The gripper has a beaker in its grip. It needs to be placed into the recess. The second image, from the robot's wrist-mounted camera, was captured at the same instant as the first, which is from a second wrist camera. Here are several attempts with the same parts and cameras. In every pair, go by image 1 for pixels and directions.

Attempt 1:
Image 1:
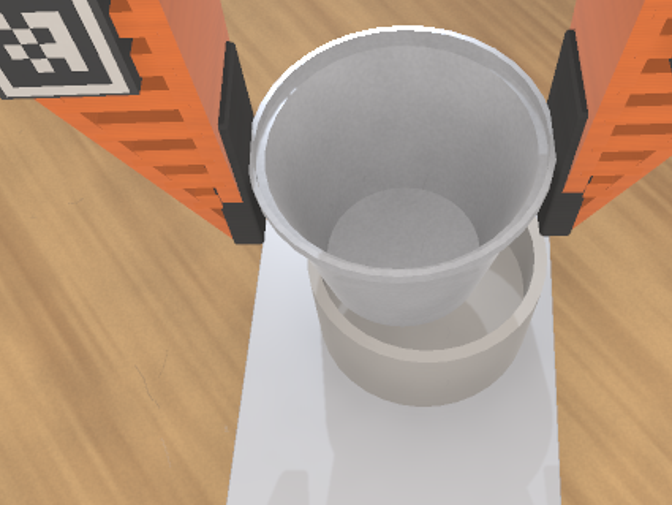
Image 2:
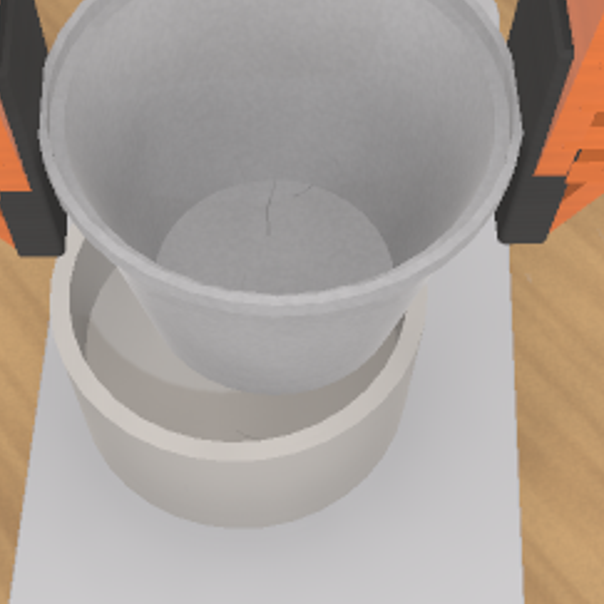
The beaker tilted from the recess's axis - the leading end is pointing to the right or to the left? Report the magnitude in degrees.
right, 1 degree

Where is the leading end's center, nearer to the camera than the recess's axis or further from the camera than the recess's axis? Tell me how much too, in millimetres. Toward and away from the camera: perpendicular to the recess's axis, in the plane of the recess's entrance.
nearer, 0.7 mm

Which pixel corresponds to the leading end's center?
(403, 253)

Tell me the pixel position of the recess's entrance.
(426, 253)

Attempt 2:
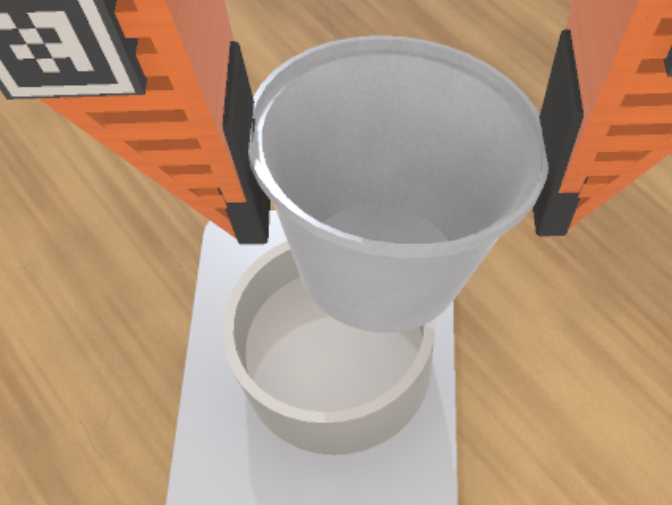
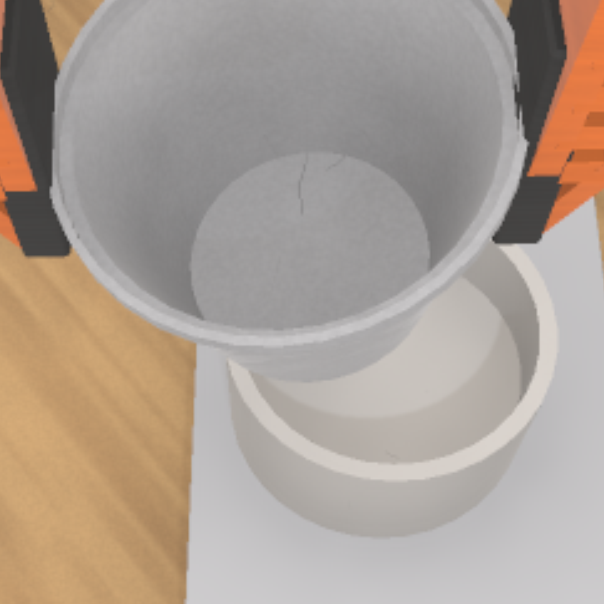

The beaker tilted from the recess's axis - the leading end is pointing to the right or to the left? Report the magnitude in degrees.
left, 8 degrees

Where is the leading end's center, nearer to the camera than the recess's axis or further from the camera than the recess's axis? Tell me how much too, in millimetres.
further, 0.5 mm

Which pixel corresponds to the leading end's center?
(380, 264)

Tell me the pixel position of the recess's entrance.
(328, 321)

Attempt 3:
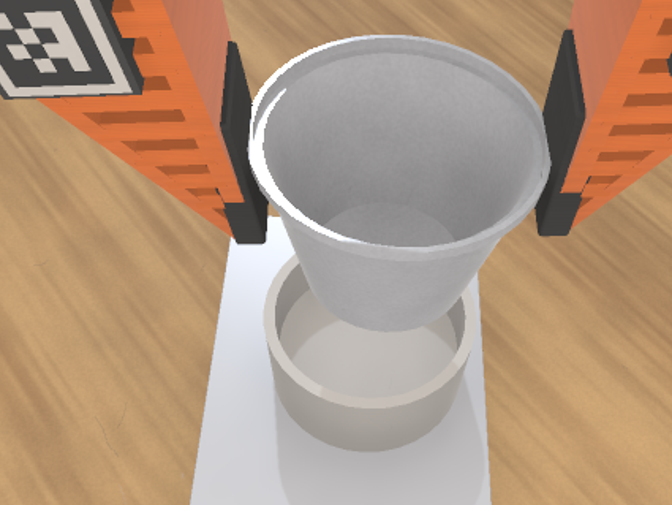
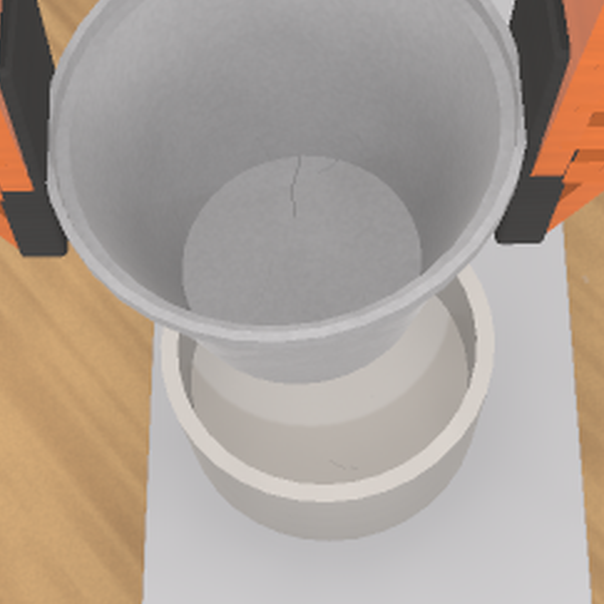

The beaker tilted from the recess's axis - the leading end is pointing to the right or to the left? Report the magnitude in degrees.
left, 1 degree

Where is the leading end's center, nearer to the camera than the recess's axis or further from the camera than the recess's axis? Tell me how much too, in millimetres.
nearer, 1.8 mm

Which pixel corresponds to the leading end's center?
(385, 263)

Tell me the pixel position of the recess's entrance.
(370, 312)
